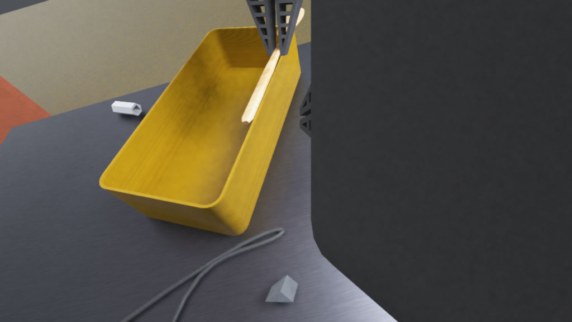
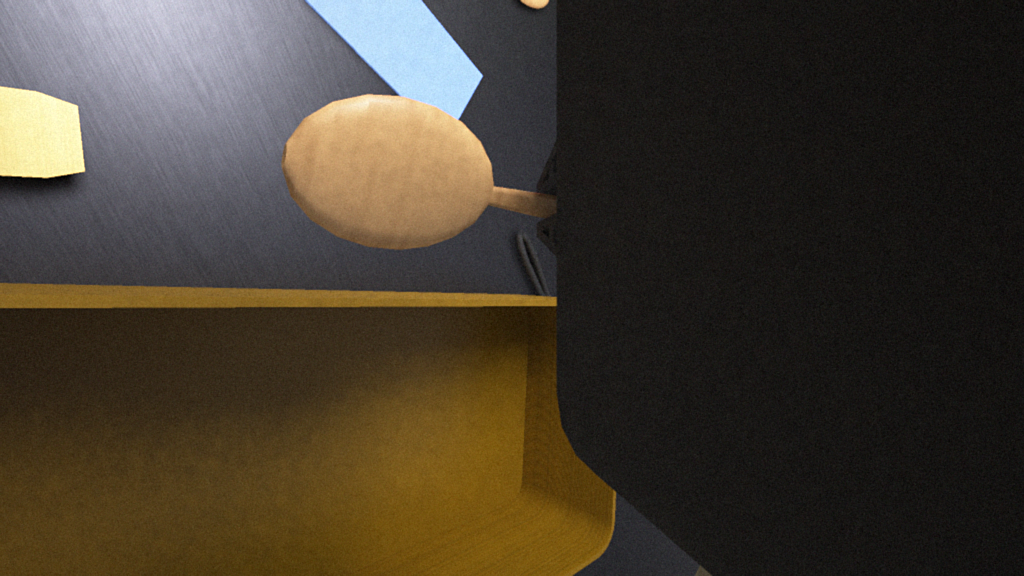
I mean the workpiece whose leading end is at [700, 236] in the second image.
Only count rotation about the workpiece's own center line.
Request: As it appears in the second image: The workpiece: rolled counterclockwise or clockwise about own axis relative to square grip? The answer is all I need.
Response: Clockwise

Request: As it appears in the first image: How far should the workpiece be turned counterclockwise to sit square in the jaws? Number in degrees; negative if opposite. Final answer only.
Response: -25

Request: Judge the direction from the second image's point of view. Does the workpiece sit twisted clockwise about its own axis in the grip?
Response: Yes

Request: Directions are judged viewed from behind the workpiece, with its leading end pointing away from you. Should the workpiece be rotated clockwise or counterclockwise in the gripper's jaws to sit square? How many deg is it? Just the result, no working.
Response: Counterclockwise, 25°

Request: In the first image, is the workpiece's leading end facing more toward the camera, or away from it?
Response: Toward
